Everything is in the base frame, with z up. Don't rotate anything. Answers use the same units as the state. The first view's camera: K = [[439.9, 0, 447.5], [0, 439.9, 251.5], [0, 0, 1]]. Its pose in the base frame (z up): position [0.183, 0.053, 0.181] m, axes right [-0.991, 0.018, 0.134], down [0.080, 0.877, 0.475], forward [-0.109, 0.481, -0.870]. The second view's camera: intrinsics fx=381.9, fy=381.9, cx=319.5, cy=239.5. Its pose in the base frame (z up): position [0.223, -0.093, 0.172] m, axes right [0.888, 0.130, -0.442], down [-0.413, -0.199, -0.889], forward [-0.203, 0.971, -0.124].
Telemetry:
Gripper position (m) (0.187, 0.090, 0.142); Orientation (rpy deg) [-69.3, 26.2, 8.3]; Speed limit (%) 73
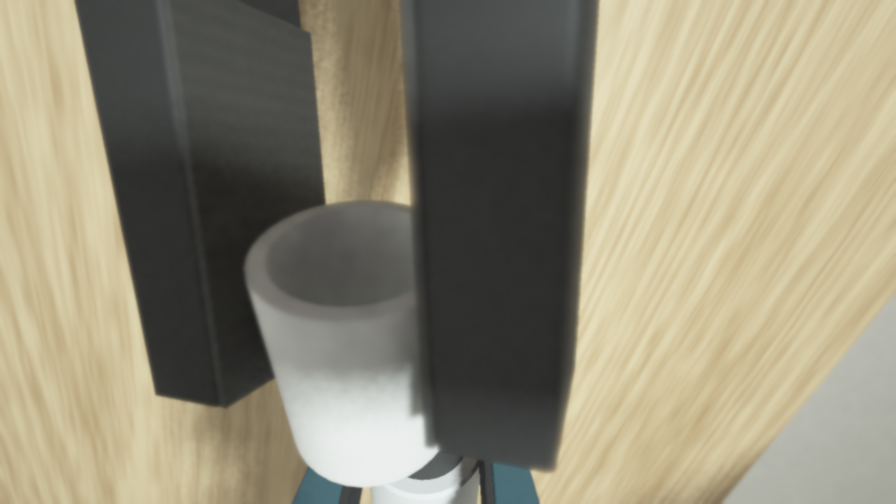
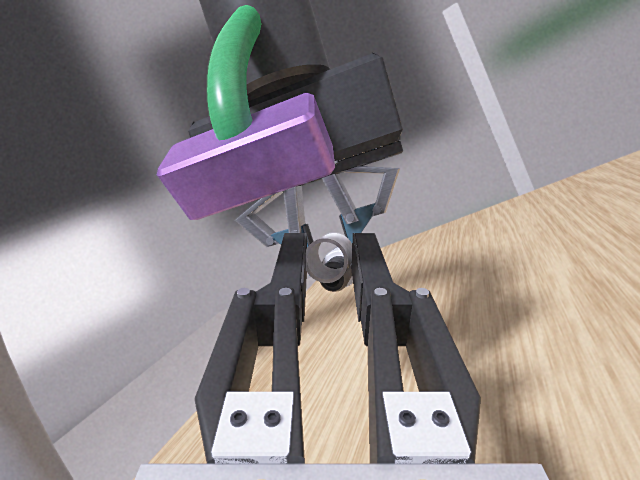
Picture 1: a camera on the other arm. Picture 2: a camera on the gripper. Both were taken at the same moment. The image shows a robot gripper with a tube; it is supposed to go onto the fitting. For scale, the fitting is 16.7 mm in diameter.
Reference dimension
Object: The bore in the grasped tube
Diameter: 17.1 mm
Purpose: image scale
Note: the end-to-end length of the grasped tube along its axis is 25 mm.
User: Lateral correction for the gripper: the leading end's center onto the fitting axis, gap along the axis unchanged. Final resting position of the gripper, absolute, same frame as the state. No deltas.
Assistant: (0.179, 0.089, 0.130)
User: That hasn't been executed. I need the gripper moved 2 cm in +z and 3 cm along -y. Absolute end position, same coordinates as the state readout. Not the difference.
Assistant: (0.187, 0.060, 0.162)
